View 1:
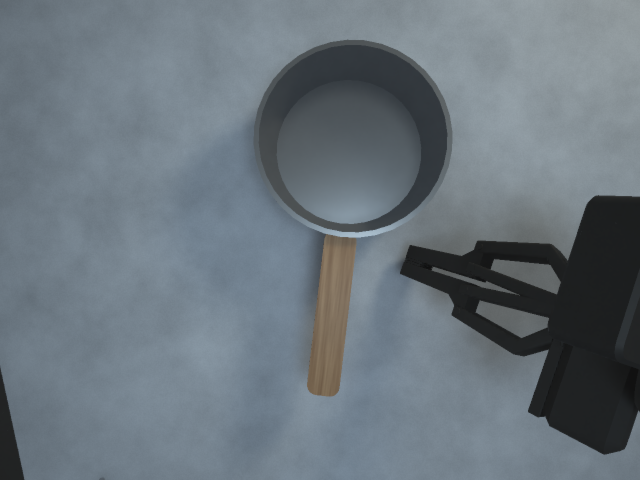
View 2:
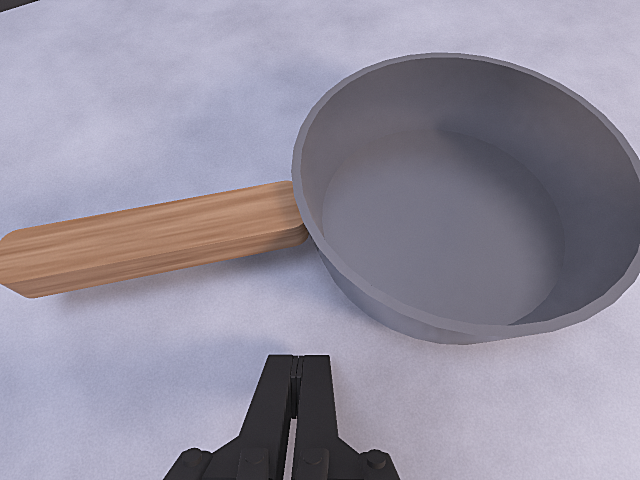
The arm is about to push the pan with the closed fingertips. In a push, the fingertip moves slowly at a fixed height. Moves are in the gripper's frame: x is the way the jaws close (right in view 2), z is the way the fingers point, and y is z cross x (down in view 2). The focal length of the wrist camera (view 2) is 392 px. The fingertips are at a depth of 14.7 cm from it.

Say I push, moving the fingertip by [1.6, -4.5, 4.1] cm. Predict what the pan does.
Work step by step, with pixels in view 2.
The push goes from [299, 374] to [339, 233].
In view 2, it goes mostly up.
The center of mass is at [428, 207]. Projected to the push's height, it's at [424, 216].
The push's line passes left of the center of mass.
Pushing up, left of the center of mass, turns it clockwise.
Answer: It slides, and turns clockwise by about 20° (seen from above).
